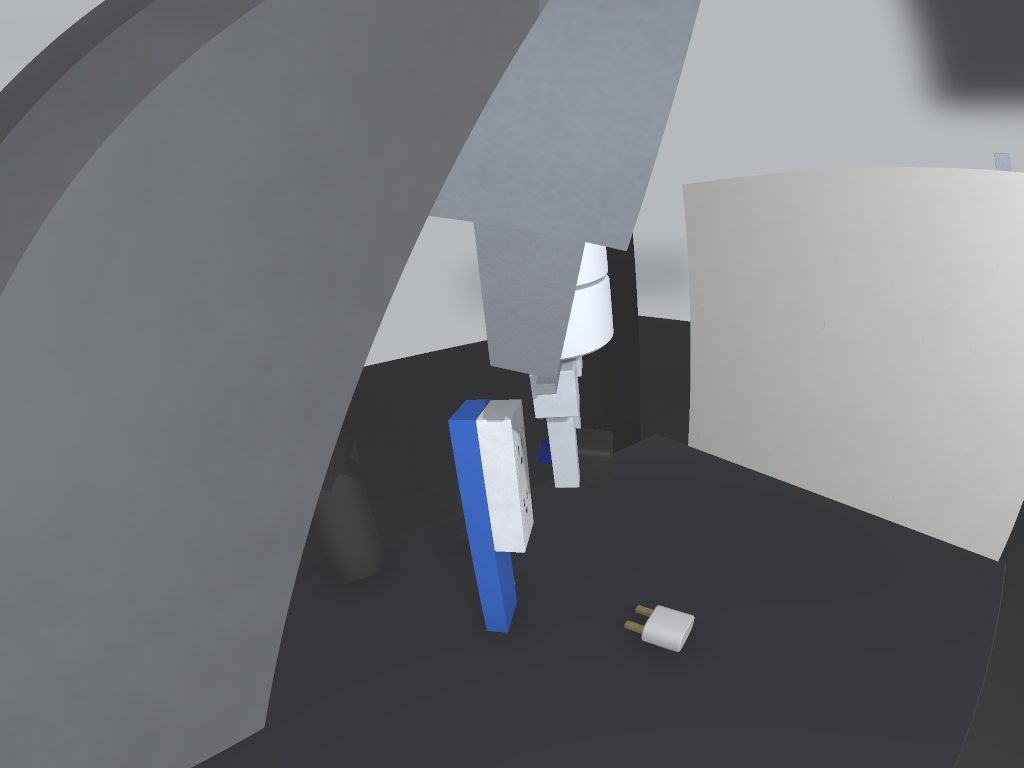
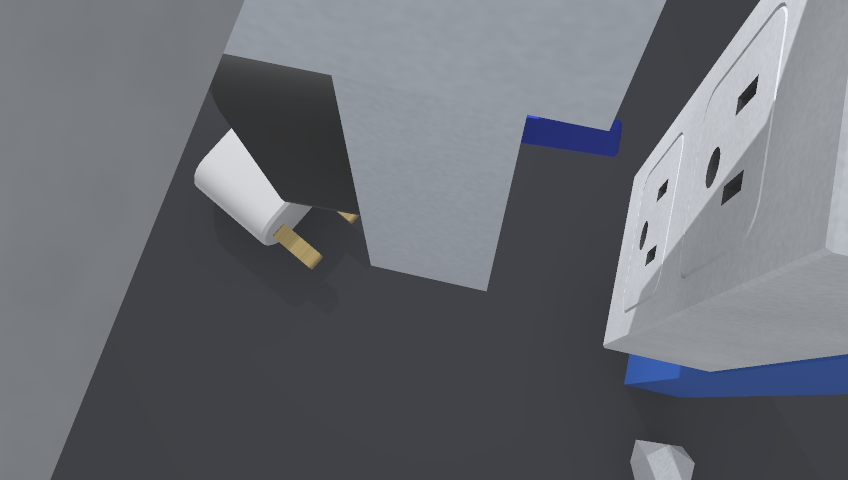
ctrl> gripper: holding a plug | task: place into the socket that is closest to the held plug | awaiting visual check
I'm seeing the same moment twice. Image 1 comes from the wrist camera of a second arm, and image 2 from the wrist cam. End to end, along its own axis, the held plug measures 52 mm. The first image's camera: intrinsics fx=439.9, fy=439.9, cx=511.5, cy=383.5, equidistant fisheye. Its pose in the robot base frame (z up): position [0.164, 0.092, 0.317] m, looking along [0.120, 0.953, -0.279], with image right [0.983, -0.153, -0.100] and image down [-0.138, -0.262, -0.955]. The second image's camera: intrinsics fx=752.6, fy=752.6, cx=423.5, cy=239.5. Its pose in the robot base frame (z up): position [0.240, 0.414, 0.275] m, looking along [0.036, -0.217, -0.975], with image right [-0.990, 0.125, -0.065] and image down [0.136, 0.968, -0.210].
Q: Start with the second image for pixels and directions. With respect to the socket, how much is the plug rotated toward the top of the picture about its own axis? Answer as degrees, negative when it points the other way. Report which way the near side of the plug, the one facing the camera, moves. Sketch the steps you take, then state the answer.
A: Across its tip, its midline runs from x=615, y=164 to x=632, y=76
Matched to the socket, that would run from x=614, y=167 to x=632, y=71
So it's rolled about 10° toward the top of the picture
So: +10
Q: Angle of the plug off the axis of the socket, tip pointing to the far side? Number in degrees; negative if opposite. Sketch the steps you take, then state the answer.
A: If it were straight, the plug would be seen about 84° from end-on
It's seen about 90° from end-on
Its rear end leans 90 - 84 = 6° to the far side, so its tip points to the near side
So: -6
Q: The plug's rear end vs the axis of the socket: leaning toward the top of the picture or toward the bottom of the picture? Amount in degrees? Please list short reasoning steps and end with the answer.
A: Tip at x=623, y=119
50 mm back along its center line: x=289, y=72
If it were straight, that would be at x=275, y=52
The difference has a component of 17.1 px toward the bottom of the picture
At about 6.9 px/mm, that's 17.1 / 6.9 = 2.5 mm
Its rear end leans asin(2.5 / 50) = 3° that way, so its tip points toward the top of the picture
So: 3° down
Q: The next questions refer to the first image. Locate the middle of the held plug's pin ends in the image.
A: x=539, y=453
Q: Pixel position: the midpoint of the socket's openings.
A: x=521, y=453
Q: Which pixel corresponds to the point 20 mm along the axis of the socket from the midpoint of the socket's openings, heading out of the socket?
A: x=547, y=453
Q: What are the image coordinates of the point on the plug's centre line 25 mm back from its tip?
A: x=573, y=457
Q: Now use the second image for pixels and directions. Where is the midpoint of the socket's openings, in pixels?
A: x=726, y=154
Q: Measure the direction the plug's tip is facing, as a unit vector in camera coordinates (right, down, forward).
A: [0.96, 0.18, -0.23]
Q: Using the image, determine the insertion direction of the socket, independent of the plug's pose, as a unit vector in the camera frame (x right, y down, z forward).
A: [0.97, 0.21, -0.11]
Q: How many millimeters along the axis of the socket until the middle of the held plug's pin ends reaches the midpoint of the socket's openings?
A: 14.2 mm
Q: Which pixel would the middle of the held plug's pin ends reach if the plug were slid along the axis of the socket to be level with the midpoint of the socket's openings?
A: x=729, y=139
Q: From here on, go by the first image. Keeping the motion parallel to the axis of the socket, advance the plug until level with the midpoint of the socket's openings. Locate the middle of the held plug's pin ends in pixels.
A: x=520, y=453
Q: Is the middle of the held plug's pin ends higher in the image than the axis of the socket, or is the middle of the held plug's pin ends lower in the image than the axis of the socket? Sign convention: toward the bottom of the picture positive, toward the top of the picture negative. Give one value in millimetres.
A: +0.5
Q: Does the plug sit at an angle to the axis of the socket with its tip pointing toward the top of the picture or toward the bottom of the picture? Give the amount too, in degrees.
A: 7° up
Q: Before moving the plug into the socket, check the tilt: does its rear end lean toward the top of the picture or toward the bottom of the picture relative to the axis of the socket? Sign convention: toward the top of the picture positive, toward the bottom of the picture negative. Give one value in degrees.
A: -7
